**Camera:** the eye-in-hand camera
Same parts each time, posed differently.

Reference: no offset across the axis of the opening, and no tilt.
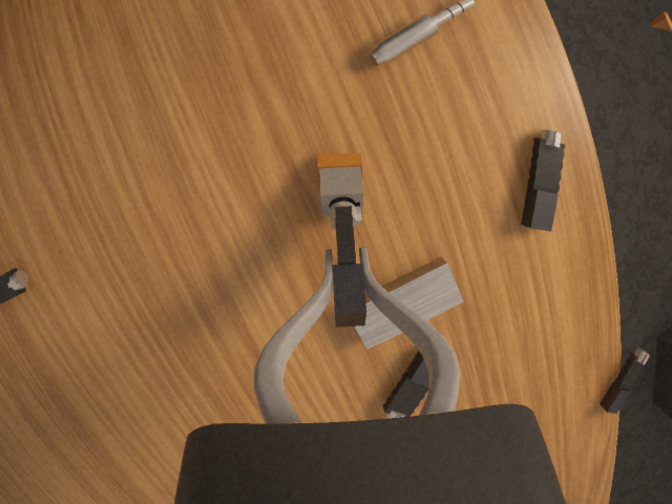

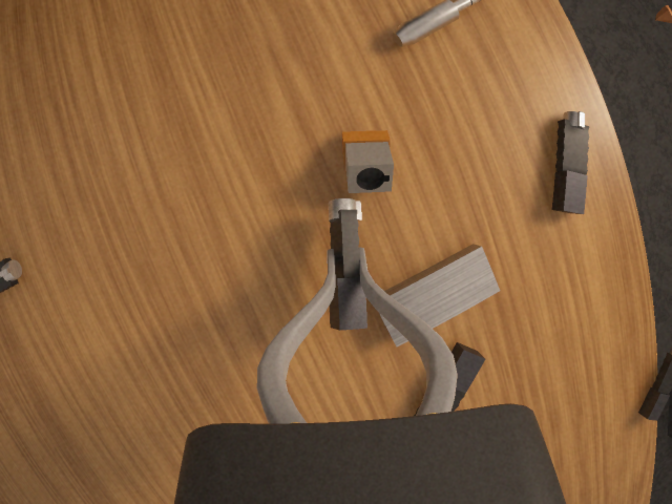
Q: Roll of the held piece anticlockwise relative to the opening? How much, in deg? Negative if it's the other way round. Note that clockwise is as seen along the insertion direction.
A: -17
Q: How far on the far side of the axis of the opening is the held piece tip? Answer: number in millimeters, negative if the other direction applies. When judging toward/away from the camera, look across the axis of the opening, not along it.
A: 6
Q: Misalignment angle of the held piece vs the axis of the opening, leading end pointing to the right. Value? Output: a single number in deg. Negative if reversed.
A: 4
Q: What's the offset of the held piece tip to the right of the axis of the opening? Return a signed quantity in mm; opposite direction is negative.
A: -14
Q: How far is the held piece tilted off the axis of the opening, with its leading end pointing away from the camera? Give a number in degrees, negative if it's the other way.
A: -35
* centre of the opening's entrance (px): [370, 179]
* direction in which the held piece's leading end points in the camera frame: [-0.05, -0.99, 0.10]

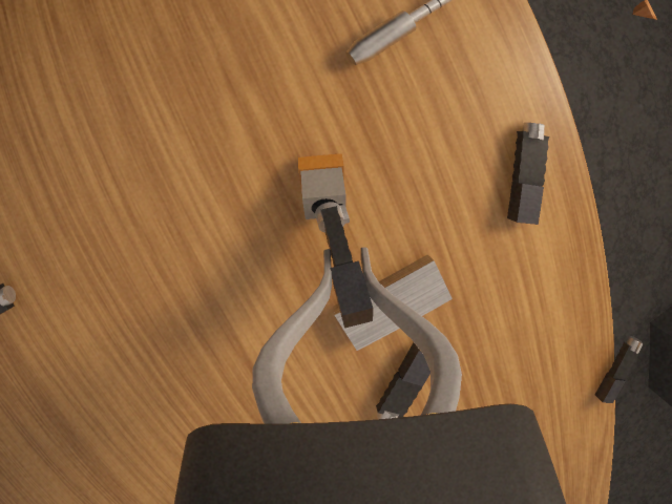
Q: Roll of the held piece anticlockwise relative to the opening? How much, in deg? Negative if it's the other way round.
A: 3
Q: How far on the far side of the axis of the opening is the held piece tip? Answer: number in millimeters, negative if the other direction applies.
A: 1
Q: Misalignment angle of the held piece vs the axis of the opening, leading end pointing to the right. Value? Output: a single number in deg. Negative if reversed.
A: -8
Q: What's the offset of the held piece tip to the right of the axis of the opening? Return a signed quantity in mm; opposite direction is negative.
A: 1
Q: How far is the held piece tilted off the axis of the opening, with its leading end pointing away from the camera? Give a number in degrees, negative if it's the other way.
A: 0
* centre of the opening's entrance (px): [324, 207]
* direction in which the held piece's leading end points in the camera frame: [-0.23, -0.83, 0.52]

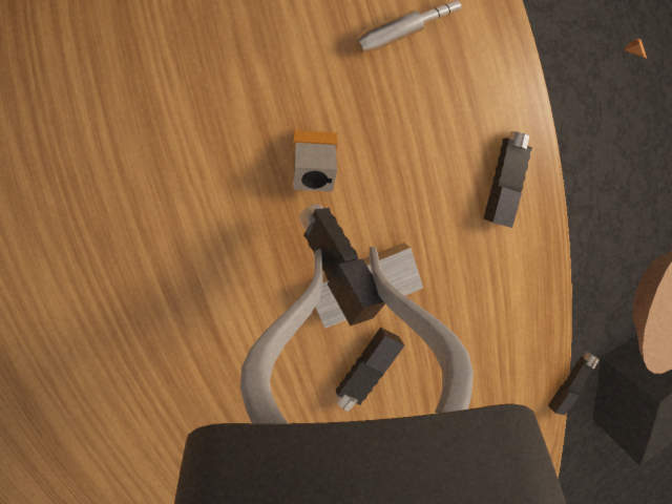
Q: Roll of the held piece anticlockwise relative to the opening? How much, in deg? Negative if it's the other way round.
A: -14
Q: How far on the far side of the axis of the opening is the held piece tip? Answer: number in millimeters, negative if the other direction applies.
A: 5
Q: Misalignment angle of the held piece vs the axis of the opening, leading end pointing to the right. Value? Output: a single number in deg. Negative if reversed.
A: -24
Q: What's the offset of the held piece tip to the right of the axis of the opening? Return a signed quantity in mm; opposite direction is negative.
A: -2
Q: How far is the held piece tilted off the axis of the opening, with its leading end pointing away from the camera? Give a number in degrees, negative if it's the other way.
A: -1
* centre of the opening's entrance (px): [314, 179]
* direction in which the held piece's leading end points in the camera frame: [-0.45, -0.77, 0.46]

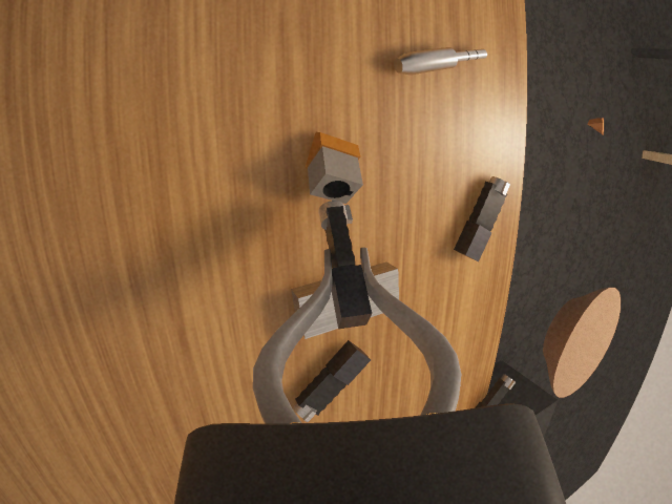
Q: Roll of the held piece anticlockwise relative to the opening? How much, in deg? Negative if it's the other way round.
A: 25
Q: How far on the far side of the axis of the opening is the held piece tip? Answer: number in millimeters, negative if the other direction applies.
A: 5
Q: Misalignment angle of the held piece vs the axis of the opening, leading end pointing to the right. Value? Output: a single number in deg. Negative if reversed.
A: -4
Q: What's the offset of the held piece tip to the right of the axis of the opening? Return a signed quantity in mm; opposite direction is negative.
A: -3
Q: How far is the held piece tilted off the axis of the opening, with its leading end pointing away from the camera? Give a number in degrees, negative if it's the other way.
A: -3
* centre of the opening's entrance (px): [336, 189]
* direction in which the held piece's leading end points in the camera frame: [-0.17, -0.87, 0.46]
